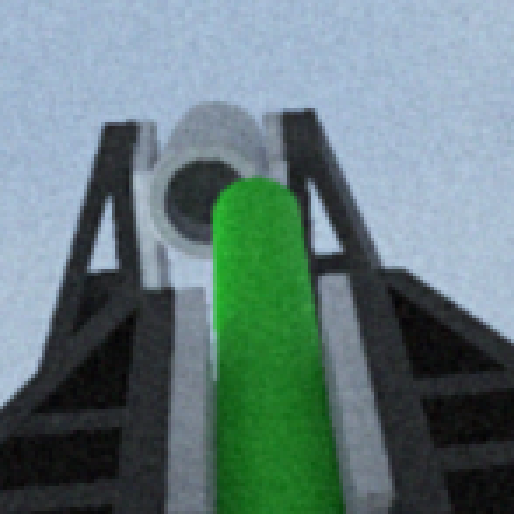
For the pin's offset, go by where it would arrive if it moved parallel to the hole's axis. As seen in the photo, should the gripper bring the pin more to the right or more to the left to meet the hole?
It should bring it more to the left.

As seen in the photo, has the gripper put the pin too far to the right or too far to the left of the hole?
It has put it too far to the right.

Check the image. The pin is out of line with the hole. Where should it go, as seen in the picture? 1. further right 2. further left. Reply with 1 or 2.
2

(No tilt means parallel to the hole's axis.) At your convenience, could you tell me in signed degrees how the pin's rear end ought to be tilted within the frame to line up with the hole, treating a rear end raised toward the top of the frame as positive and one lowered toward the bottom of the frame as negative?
+12°

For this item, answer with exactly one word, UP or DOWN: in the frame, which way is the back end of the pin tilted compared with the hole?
DOWN

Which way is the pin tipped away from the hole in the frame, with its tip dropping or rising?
rising
